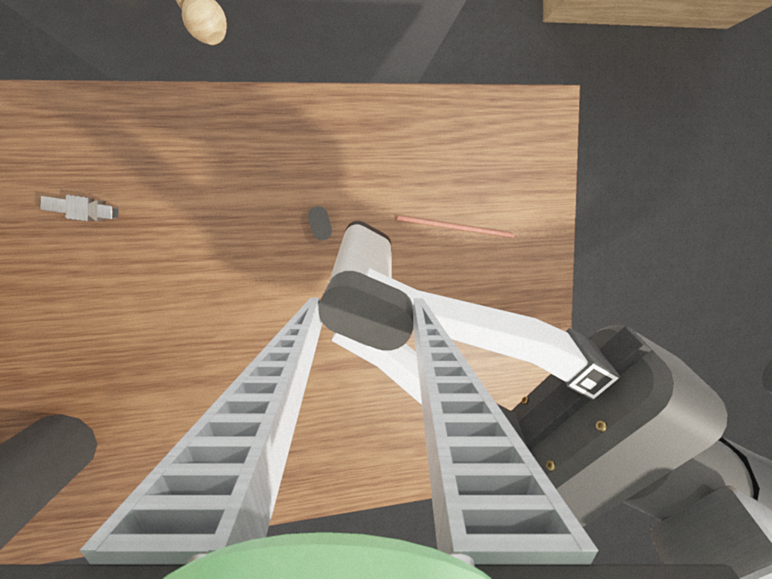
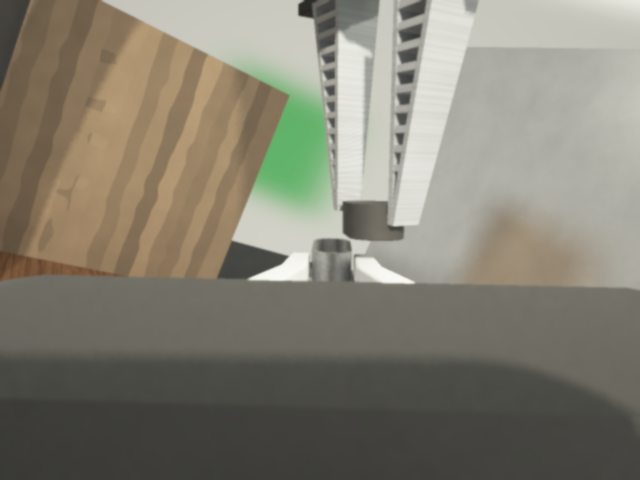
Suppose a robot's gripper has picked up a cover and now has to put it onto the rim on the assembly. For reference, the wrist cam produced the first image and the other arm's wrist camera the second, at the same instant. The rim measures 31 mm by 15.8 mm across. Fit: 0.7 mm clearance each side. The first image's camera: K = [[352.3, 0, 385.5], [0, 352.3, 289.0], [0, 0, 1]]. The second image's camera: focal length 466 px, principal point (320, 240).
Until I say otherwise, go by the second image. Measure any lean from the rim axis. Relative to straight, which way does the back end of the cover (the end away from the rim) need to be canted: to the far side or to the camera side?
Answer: Camera side
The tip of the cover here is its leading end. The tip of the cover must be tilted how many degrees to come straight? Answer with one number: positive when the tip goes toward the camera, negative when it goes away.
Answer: -4°
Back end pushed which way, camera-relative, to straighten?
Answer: Toward the camera.
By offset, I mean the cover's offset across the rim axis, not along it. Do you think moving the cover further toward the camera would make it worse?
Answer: No
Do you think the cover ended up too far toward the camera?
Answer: No
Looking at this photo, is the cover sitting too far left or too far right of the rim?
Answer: It's sitting too far right.
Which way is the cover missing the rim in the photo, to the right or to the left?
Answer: It's missing it to the right.
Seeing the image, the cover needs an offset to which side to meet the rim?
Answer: The left
